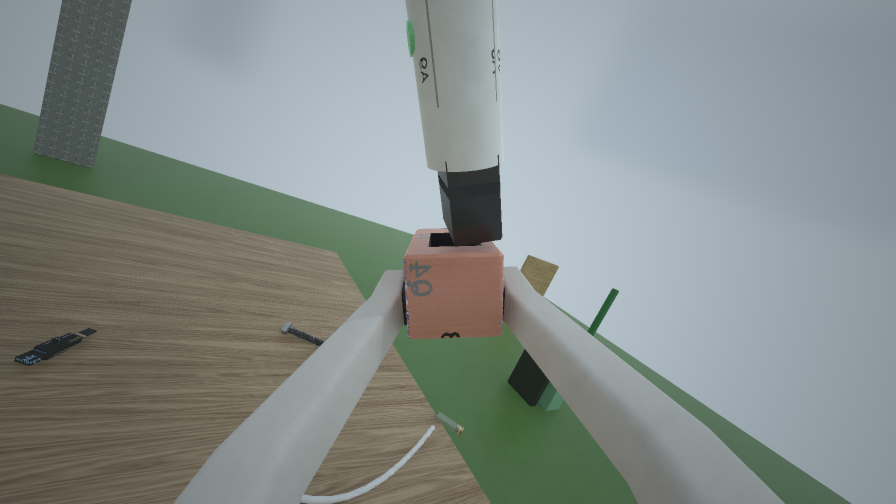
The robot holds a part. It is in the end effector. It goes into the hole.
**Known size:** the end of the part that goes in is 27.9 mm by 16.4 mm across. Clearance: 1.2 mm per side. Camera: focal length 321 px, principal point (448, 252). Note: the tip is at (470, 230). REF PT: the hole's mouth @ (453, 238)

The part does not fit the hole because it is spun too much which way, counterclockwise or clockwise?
counterclockwise

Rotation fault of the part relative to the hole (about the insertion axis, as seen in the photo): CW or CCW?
CCW

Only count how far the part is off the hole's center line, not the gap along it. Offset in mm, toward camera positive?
5.6 mm

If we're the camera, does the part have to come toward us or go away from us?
away from us

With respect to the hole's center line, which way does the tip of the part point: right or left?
right

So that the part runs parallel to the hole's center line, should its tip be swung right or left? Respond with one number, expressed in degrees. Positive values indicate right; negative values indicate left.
-4

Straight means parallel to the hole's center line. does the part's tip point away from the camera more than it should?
yes

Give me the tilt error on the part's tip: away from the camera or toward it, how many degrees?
Away from the camera, 12°
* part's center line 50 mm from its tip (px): (457, 79)
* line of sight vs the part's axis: 70°
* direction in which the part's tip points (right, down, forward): [0.11, 0.91, 0.40]
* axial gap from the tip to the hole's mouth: 4.0 mm
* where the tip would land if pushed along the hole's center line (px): (470, 241)
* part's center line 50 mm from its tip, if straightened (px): (469, 84)
